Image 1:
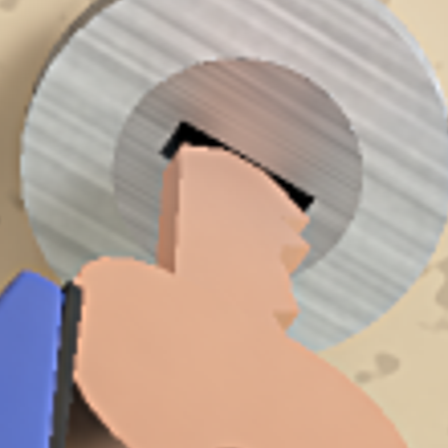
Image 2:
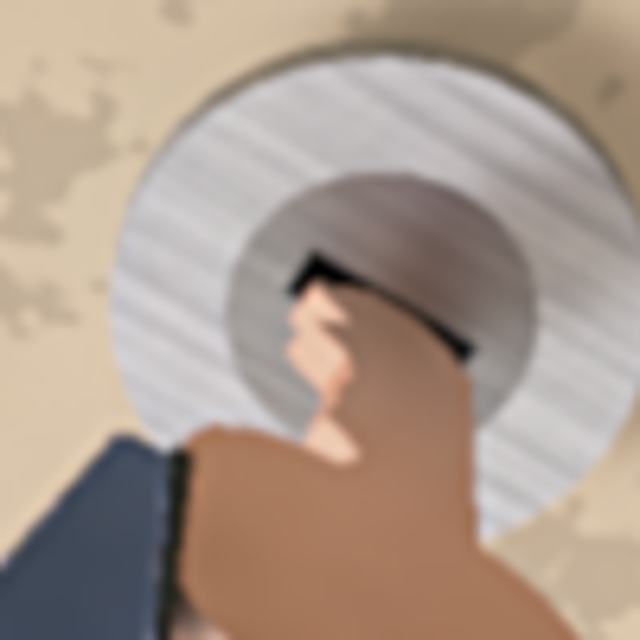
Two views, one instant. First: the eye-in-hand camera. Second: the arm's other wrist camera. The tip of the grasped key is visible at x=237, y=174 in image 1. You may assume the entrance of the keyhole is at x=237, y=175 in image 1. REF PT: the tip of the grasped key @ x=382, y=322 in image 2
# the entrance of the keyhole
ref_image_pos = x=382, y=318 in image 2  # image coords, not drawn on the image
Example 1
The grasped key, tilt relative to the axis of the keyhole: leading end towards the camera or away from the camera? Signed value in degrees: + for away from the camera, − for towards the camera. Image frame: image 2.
0
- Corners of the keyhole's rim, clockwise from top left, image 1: x=182, y=118, x=315, y=197, x=291, y=231, x=158, y=153
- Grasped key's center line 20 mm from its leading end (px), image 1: x=234, y=336
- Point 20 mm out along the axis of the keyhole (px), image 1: x=235, y=336
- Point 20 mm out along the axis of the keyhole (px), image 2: x=378, y=520
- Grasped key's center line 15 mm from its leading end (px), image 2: x=379, y=468
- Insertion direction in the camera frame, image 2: [-0.01, -0.52, 0.86]
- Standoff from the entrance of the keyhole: 0.2 mm
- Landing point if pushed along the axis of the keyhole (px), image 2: x=382, y=321
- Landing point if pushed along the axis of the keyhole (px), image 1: x=237, y=173

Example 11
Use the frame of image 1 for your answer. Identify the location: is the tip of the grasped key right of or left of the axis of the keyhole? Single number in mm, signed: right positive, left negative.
0.0

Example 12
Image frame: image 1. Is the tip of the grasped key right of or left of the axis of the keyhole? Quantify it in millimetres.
0.0 mm
